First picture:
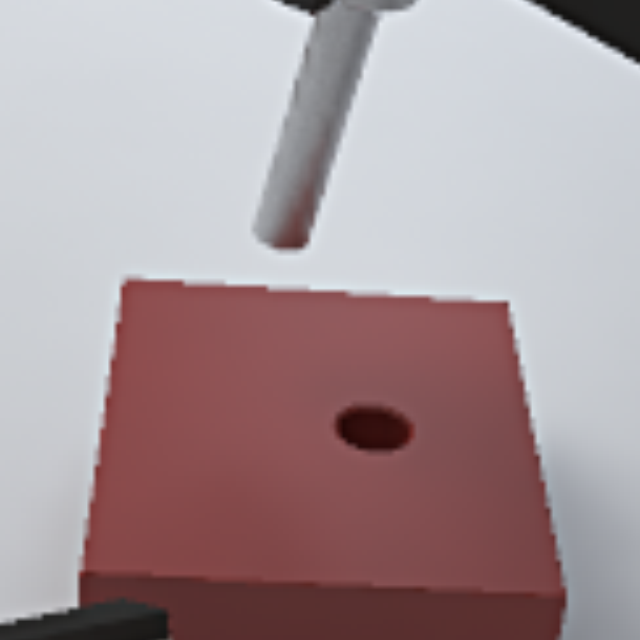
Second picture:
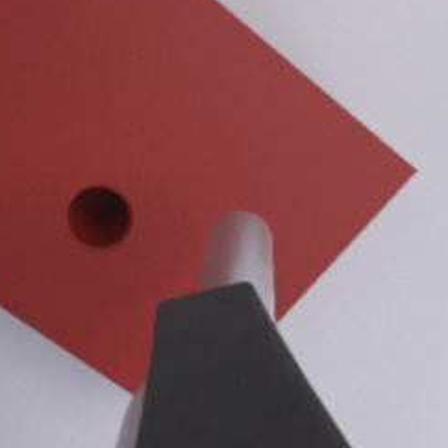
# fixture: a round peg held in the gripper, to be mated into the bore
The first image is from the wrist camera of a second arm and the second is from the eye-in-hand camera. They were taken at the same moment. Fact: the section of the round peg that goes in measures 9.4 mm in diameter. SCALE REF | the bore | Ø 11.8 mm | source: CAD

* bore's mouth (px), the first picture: (374,427)
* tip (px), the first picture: (280,234)
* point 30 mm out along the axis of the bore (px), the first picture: (394,265)
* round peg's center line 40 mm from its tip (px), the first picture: (346,17)
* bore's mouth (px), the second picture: (98,218)
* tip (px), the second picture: (239,240)
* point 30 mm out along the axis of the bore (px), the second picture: (86,277)
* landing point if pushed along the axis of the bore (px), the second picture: (220,197)
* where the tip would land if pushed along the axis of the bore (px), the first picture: (268,366)
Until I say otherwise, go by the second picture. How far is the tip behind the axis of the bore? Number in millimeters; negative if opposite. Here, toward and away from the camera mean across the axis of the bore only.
-1.3
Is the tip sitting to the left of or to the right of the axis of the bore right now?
right
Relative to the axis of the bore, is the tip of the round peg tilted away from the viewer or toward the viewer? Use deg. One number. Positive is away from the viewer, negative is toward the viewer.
-4
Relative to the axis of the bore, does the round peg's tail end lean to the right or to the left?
left
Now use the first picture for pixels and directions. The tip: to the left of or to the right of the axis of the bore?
left
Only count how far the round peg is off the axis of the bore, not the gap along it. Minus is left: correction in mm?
18.1 mm
